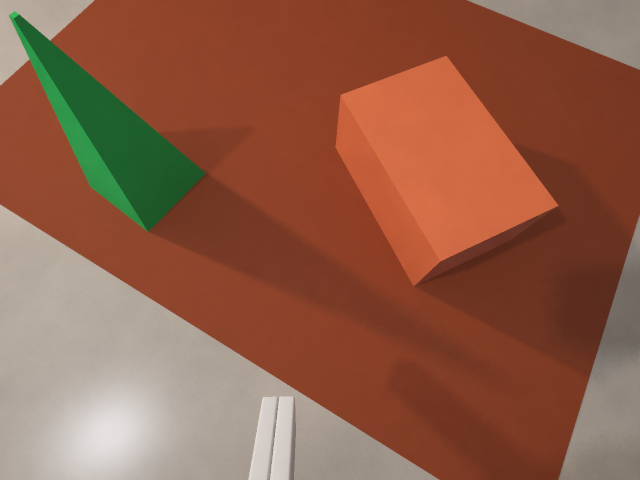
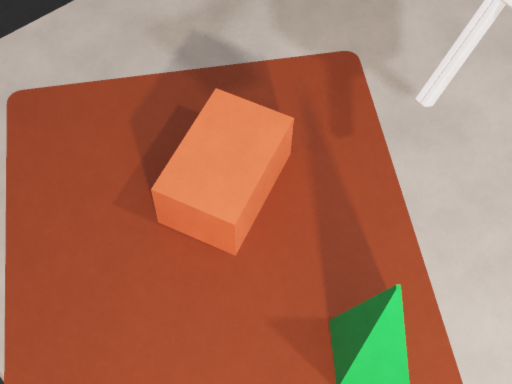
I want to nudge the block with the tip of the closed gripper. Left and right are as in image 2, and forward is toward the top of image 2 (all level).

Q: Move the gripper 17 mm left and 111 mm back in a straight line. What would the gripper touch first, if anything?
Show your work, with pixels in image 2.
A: Path of the gripper's tip: (423, 103) to (417, 249)
Height above the table: 83 mm to 83 mm
Nothing is in the way.
Answer: Nothing
